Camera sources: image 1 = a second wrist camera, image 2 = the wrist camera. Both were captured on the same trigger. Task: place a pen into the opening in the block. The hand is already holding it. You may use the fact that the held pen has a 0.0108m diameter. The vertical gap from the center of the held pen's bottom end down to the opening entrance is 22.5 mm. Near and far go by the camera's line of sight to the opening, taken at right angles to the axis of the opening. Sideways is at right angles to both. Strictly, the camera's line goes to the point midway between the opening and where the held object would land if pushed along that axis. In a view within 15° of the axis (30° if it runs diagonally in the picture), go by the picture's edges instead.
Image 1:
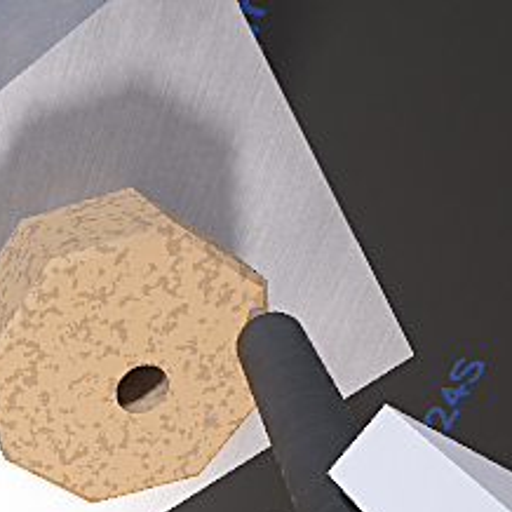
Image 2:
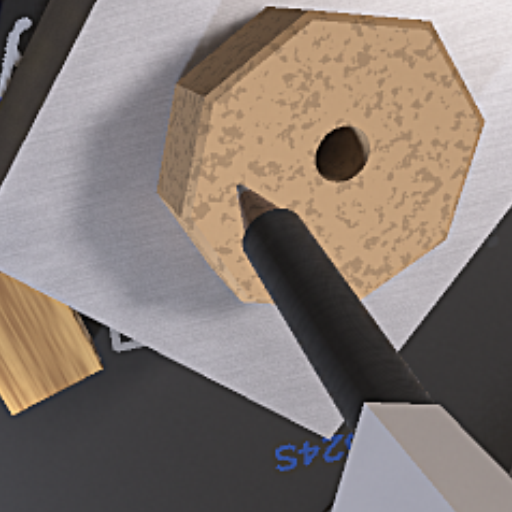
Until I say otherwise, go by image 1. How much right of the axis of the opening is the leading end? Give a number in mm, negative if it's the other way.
+9.2

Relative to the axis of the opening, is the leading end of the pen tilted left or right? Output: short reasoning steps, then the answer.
Leading end at x=253, y=307
50 mm back along its center line: x=302, y=410
If it were straight, that would be at x=390, y=425
The difference has a component of 86.8 px left
At about 6.81 px/mm, that's 86.8 / 6.81 = 12.7 mm
Its back end leans asin(12.7 / 50) = 15° that way, so its leading end points right
Final answer: right

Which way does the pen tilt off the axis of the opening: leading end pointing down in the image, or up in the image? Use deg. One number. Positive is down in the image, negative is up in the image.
+2

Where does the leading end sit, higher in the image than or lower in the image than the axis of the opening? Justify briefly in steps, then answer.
Leading end at x=253, y=307, opening at x=142, y=389
Gap along the axis ≈ 22.5 mm
Pushed straight in, it lands at x=209, y=269
Its miss has a component of 121.7 px up in the image
Scale that way ≈ 4.66 px/mm
Offset = 121.7 / 4.66 = 26.1 mm
Final answer: higher
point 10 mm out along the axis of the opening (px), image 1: x=157, y=409
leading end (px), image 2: x=239, y=186
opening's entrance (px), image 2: x=342, y=154
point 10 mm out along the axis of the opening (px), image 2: x=360, y=162
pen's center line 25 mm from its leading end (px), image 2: x=281, y=249
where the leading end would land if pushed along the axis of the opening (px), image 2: x=211, y=165

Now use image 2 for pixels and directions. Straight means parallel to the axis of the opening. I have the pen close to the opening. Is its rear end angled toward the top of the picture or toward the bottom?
Bottom

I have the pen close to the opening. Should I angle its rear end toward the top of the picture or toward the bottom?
Top
